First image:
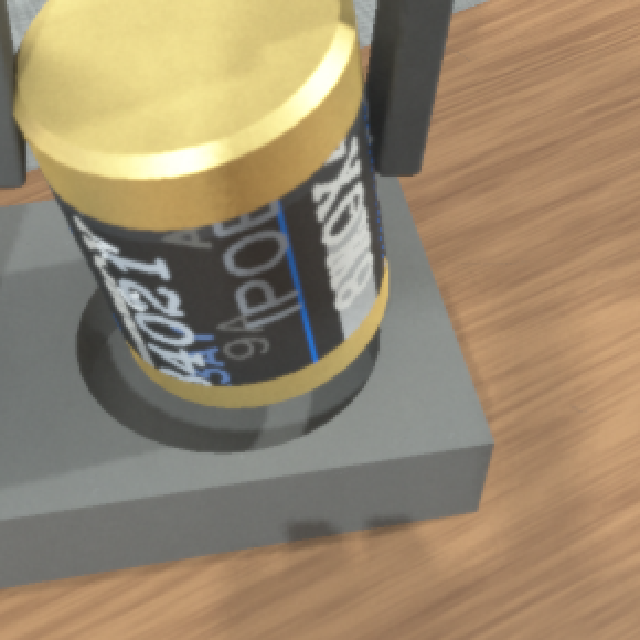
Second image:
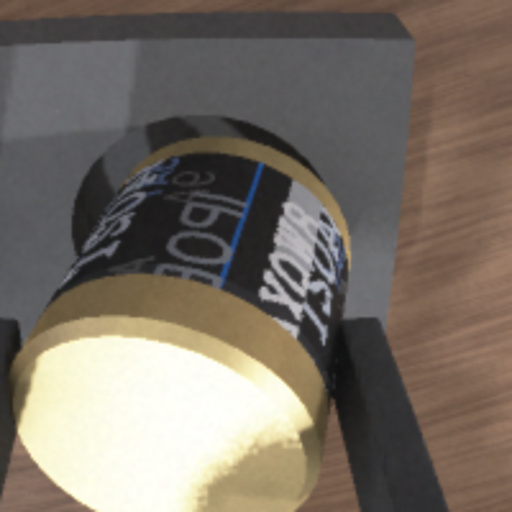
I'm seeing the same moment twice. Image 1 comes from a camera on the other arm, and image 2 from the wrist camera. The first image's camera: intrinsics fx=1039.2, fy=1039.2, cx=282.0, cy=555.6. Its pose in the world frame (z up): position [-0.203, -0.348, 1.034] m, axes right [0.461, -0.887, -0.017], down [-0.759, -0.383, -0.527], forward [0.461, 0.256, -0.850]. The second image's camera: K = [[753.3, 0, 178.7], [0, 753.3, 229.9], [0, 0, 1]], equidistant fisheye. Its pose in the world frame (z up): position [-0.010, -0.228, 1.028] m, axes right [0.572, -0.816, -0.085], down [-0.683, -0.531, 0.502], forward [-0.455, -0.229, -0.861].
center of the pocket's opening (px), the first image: (228, 332)
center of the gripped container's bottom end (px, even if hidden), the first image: (255, 302)
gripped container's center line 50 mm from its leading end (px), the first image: (189, 81)
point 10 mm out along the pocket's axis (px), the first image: (224, 293)
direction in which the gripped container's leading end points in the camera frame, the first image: [0.17, 0.44, 0.88]
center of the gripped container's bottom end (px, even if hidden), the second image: (230, 241)
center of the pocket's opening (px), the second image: (203, 240)
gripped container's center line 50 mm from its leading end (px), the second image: (167, 414)
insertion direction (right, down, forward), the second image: [0.09, -0.50, 0.86]
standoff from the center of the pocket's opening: 4.4 mm
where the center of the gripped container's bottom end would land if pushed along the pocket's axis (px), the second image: (230, 230)
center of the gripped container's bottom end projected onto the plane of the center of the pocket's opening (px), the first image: (256, 318)
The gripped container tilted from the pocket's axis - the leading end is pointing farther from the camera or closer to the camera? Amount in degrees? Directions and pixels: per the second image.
closer, 5 degrees
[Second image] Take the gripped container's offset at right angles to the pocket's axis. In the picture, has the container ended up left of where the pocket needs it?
No
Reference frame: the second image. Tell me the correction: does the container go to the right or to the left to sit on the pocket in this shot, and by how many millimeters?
To the left, 5.7 millimeters
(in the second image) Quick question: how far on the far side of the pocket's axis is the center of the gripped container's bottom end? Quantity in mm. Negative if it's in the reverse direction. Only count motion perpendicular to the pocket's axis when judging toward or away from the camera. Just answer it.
-3.0
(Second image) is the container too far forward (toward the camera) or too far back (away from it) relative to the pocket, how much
too far forward, 3.0 mm
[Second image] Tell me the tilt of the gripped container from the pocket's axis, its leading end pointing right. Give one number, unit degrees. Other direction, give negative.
9
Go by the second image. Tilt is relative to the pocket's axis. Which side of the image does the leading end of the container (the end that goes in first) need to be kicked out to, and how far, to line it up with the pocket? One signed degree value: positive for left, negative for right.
9°
